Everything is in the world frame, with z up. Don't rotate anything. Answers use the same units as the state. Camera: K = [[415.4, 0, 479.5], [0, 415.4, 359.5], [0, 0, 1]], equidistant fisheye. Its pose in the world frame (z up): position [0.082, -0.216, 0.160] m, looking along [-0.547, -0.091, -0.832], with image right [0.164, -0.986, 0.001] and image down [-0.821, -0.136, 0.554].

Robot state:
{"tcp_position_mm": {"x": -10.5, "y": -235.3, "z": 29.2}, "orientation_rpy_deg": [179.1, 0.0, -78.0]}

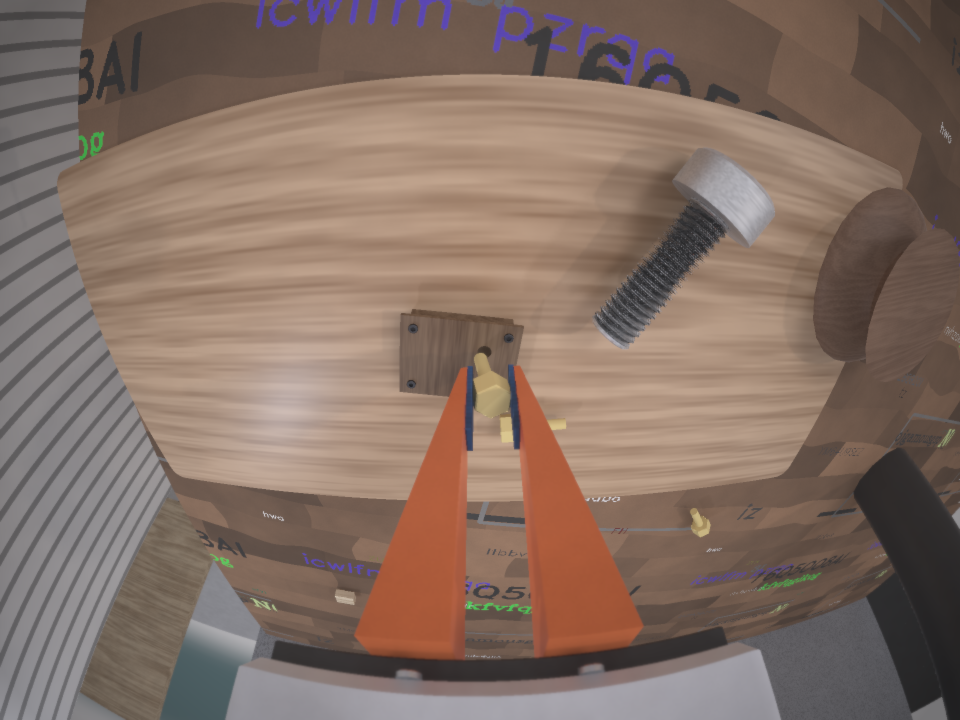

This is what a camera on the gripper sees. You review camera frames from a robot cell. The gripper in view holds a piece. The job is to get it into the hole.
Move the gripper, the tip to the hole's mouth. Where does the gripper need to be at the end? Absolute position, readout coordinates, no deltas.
{"x": -8.3, "y": -236.7, "z": 27.0}

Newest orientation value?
[179.1, 0.0, -78.0]
